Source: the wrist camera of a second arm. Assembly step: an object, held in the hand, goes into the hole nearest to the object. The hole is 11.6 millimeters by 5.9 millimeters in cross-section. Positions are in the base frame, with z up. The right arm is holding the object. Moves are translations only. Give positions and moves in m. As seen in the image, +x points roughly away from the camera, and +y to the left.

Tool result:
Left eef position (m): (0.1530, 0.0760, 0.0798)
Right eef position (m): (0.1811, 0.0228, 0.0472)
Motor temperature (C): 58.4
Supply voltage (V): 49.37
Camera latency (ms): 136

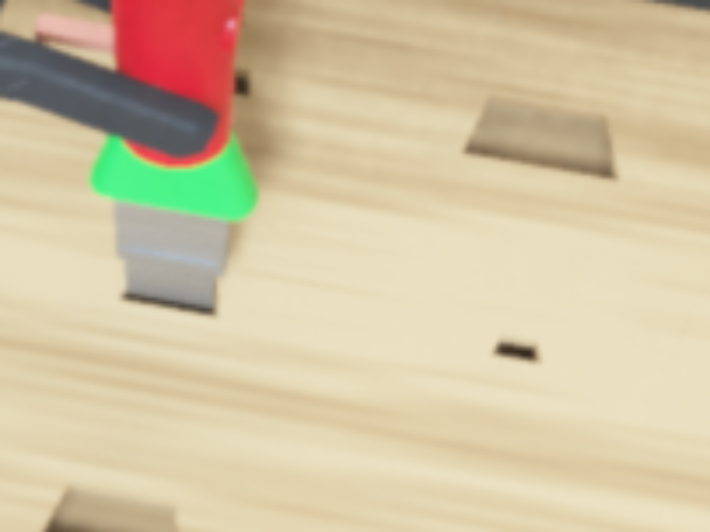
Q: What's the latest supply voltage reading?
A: 49.37 V
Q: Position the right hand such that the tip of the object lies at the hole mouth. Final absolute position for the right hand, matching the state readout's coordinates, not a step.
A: (0.1809, 0.0229, 0.0470)
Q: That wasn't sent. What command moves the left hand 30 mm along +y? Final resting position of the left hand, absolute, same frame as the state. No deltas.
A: (0.1530, 0.1060, 0.0798)
